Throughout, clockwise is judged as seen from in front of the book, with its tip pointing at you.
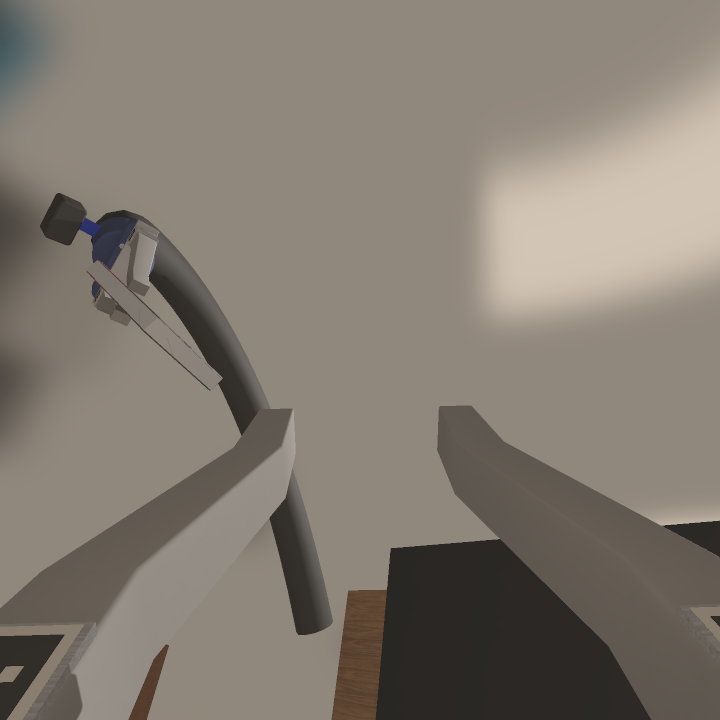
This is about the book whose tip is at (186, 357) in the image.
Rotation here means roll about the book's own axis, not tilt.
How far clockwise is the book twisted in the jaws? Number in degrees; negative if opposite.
23
